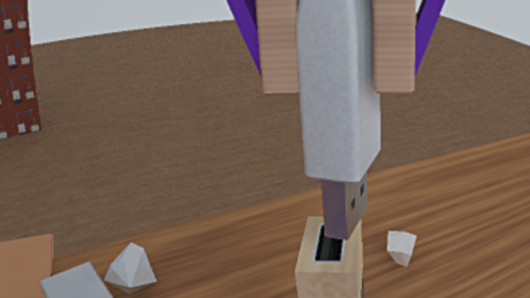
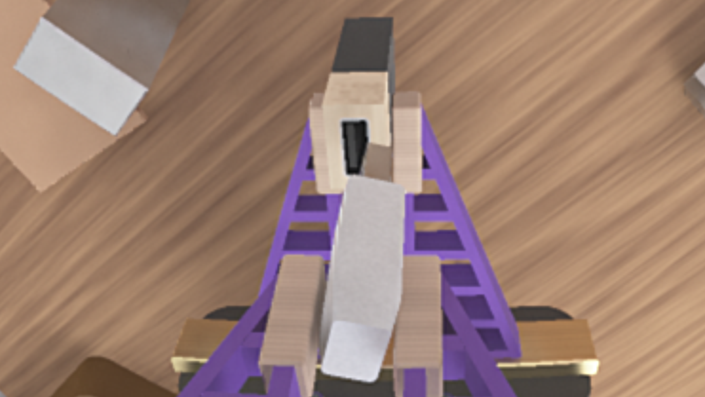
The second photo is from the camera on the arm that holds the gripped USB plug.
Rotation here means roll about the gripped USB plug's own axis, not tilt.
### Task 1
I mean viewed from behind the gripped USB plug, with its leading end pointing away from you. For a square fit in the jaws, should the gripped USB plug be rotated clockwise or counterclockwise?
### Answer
Counterclockwise

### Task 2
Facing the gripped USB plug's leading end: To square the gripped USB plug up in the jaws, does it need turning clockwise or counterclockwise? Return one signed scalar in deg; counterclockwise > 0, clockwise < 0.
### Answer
-14.9

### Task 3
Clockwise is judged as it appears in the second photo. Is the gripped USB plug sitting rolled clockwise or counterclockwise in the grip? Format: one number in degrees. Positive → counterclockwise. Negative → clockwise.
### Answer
-14.9

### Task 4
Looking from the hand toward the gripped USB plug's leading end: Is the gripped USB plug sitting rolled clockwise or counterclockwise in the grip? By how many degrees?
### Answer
Clockwise, 14.9 deg
